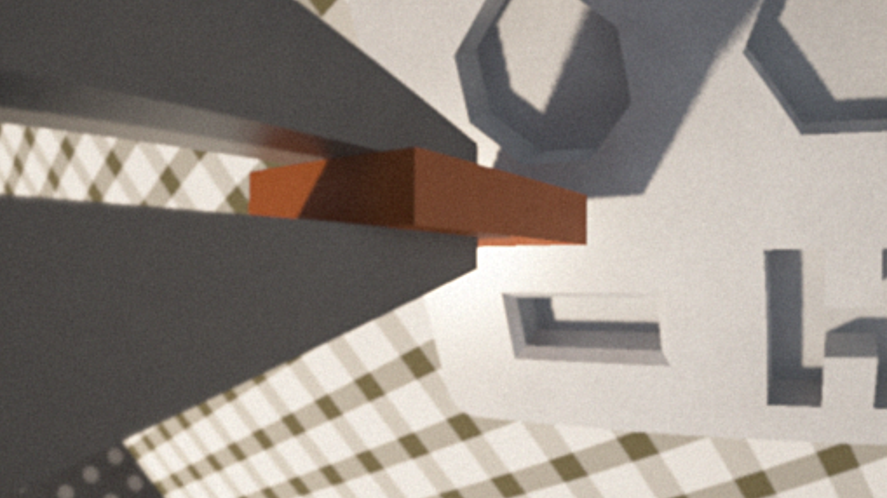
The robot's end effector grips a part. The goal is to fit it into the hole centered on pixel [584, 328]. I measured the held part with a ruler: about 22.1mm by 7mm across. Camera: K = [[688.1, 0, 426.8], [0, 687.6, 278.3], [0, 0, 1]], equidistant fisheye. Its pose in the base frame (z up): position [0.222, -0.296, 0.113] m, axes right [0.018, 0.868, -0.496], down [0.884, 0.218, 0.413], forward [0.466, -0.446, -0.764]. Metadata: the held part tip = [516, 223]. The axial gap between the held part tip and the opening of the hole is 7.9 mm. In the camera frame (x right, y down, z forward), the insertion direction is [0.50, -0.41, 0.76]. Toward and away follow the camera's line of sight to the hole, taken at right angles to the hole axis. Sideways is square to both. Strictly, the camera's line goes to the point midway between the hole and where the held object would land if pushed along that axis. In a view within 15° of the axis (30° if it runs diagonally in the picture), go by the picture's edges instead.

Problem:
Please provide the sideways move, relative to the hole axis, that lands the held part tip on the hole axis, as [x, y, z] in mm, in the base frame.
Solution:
[19.7, 9.7, 0.0]

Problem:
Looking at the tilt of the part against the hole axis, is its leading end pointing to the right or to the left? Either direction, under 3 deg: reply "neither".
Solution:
Right

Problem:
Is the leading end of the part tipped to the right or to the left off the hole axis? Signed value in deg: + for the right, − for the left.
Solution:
+18.3

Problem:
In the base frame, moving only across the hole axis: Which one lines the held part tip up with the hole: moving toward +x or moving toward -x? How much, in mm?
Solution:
+x, 20 mm

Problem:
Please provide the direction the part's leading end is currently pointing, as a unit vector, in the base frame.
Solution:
[0.39, 0.13, -0.91]

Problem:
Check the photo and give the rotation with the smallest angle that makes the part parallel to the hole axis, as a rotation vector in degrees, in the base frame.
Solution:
[-8, 23, 0]

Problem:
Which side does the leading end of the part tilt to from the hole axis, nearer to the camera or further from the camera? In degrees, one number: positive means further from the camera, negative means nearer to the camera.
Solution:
+16.5

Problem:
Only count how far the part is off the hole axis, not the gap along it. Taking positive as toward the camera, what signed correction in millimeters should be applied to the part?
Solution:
-12 mm

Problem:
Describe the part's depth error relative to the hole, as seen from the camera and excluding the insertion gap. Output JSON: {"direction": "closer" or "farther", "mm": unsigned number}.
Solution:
{"direction": "closer", "mm": 12}
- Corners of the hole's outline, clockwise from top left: [511, 301], [654, 302], [659, 356], [521, 350]
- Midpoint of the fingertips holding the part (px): [442, 209]
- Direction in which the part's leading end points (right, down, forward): [0.57, 0.00, 0.82]
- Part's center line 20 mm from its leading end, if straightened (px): [453, 279]
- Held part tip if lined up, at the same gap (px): [568, 352]
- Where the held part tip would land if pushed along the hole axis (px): [536, 205]
